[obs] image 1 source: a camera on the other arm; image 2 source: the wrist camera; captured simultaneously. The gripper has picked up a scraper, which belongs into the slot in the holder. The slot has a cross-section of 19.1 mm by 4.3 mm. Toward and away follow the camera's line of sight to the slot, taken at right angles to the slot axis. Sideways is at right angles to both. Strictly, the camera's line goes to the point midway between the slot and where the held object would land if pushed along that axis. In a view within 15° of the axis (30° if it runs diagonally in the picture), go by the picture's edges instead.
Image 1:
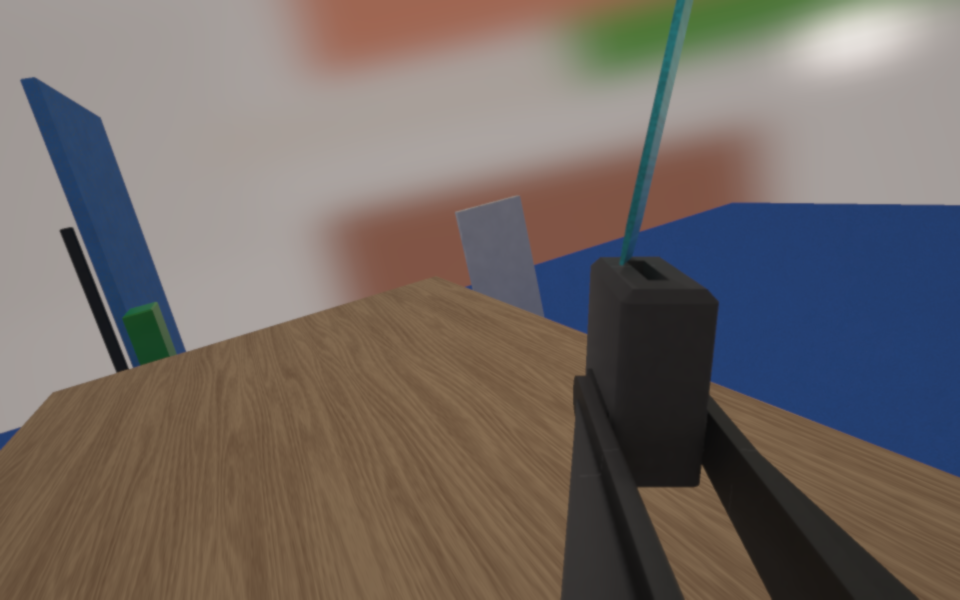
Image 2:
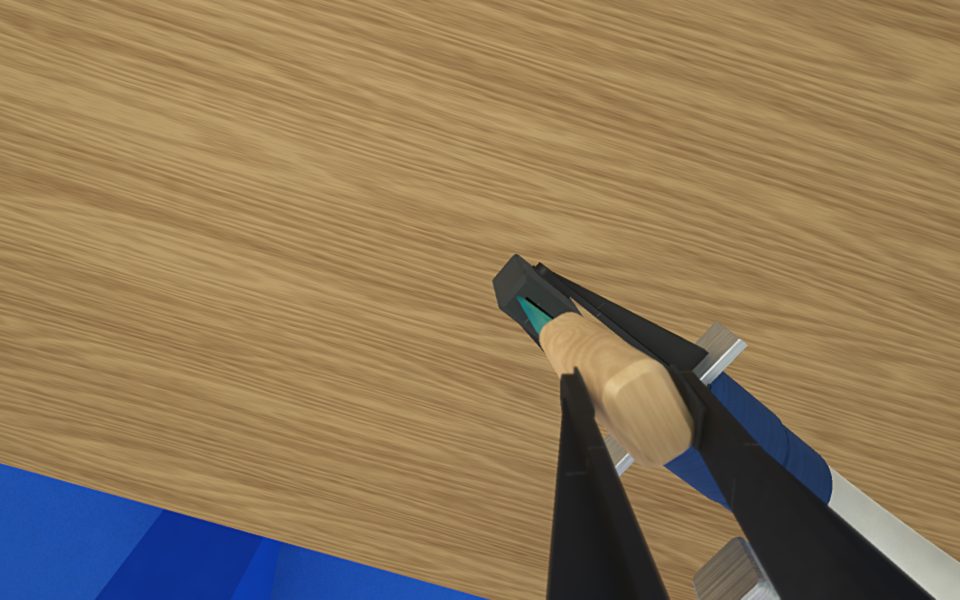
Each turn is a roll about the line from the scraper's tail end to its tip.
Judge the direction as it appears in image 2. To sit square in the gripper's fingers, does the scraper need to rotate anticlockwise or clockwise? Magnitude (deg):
Clockwise, 29°
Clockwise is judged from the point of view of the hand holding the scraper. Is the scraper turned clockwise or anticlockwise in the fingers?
Anticlockwise
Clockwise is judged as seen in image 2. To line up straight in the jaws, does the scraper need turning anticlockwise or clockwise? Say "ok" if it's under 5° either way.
Clockwise
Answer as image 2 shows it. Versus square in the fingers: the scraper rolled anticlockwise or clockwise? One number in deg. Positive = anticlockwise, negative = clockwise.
29
